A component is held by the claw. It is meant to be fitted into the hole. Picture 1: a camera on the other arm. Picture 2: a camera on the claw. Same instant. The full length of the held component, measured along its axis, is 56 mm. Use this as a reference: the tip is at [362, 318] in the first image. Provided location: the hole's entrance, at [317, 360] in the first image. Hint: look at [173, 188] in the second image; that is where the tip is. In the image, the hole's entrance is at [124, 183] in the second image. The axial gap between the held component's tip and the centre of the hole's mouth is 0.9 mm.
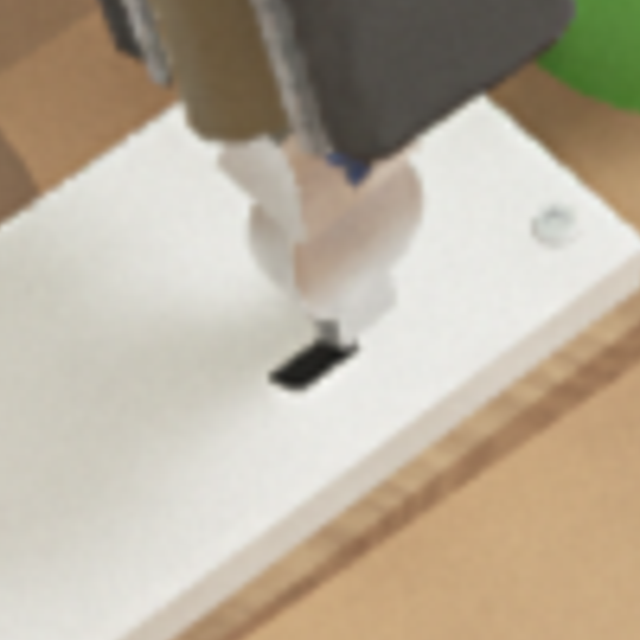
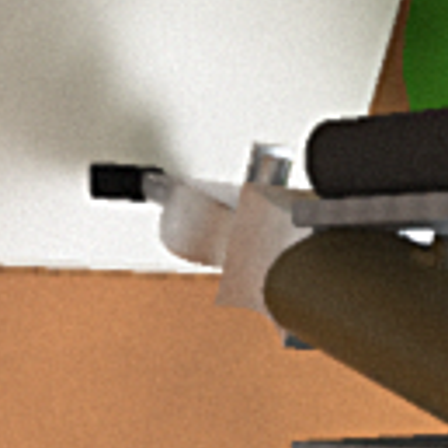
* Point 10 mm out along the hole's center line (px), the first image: [310, 277]
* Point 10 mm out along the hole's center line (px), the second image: [188, 221]
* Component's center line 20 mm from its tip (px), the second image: [292, 252]
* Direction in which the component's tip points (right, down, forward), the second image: [-0.56, -0.37, 0.74]
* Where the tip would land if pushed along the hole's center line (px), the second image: [167, 184]
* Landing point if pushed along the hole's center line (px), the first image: [362, 325]

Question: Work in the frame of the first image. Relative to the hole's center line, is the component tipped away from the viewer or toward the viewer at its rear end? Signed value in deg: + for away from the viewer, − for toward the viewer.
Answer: -1

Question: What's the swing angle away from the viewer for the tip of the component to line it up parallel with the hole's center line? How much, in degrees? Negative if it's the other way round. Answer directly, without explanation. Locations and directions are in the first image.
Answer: -1

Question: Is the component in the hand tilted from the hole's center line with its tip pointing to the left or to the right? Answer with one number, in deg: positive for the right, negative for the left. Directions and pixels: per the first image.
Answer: 7

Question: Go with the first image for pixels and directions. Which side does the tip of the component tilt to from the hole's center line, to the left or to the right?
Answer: Right

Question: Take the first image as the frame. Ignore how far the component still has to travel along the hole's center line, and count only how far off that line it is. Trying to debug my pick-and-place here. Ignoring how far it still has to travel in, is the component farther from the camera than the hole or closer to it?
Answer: Farther

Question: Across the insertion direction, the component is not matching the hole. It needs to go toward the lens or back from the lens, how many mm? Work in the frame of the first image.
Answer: Toward the lens, 3 mm.
